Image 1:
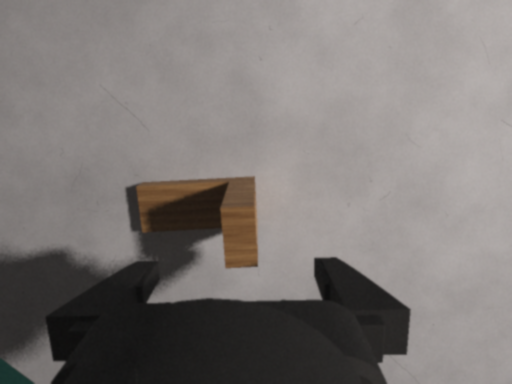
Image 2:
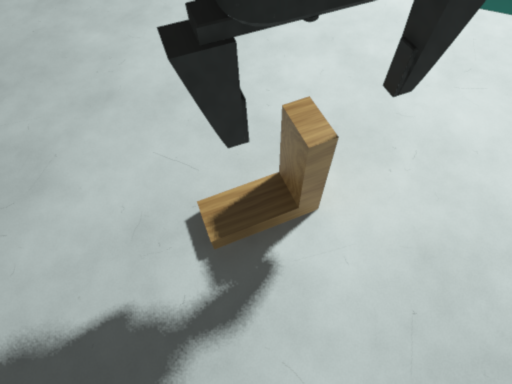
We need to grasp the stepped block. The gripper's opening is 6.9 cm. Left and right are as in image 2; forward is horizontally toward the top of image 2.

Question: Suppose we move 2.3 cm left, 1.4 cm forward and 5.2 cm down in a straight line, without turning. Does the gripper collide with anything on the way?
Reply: No
